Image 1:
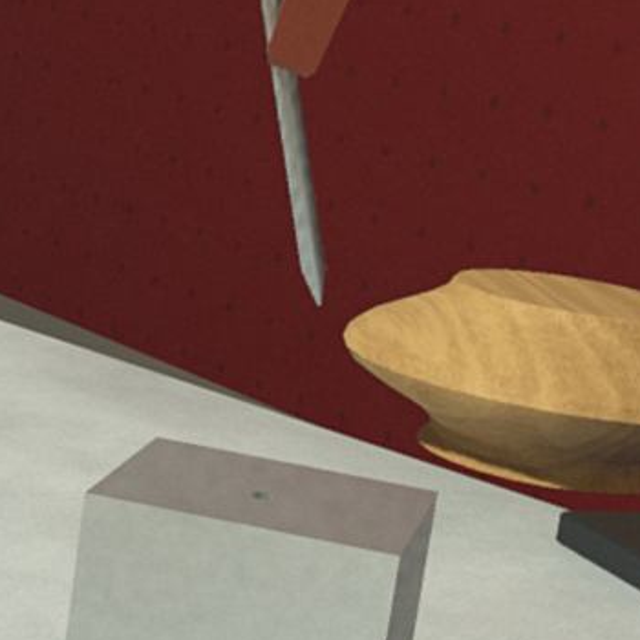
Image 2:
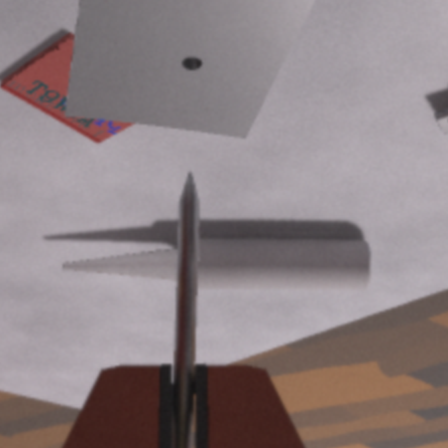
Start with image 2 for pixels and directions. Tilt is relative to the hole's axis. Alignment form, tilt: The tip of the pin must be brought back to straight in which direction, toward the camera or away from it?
The tip must be brought back 17° away from the camera.

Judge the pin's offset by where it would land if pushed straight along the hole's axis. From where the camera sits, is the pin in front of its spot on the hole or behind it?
in front

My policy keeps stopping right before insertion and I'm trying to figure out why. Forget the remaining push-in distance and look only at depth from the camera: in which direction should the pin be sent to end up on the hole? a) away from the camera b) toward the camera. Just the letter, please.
a
